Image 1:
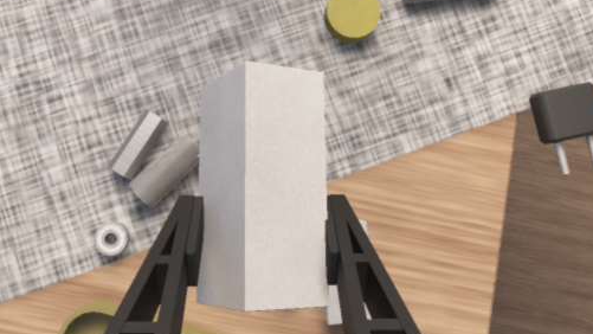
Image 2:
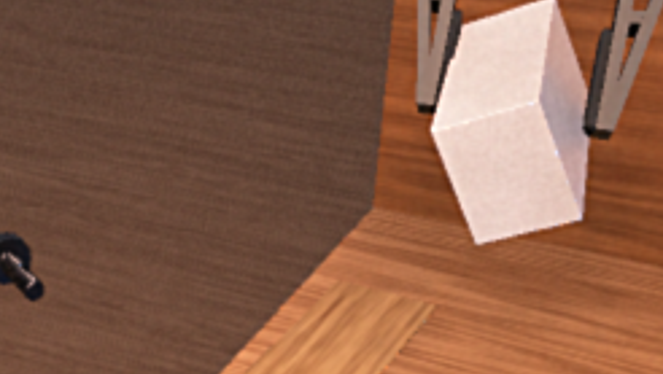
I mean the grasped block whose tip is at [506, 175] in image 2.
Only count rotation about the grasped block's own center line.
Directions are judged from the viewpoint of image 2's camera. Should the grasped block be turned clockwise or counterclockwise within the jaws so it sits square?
clockwise
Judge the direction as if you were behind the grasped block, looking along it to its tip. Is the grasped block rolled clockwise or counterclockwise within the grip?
clockwise
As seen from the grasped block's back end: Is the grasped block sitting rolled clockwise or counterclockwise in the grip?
clockwise
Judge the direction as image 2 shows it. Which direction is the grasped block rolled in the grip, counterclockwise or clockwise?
counterclockwise
